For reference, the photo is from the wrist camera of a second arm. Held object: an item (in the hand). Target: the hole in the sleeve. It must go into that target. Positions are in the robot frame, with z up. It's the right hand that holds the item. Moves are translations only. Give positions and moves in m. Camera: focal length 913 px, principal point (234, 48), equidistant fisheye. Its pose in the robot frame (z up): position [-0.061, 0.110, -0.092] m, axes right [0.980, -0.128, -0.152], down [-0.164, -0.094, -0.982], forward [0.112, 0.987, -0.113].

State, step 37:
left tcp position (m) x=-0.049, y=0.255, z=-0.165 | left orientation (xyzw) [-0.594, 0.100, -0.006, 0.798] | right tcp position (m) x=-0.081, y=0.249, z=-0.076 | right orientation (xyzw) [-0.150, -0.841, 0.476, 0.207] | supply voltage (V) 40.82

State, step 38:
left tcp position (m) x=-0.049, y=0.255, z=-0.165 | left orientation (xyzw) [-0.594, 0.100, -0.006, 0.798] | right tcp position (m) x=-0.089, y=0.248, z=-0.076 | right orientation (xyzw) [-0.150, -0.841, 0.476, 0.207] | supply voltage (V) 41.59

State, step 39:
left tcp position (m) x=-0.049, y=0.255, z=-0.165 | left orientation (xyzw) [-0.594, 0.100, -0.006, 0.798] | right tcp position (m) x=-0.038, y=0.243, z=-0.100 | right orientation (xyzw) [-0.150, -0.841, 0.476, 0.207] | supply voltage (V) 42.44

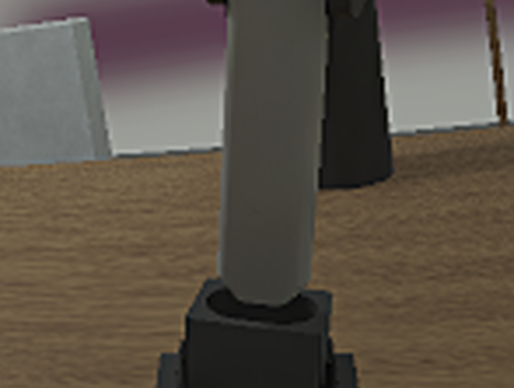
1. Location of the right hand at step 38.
x=-0.089, y=0.248, z=-0.076
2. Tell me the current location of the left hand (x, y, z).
x=-0.049, y=0.255, z=-0.165
